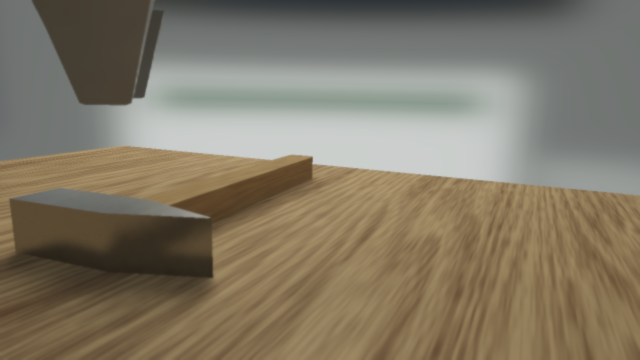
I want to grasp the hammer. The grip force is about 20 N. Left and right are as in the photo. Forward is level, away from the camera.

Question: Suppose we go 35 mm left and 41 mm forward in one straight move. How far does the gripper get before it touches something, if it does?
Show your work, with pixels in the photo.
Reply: Path of the gripper's tip: (119, 101) to (84, 97)
Height above the table: 66 mm to 66 mm
Nothing is in the way.
Answer: All the way
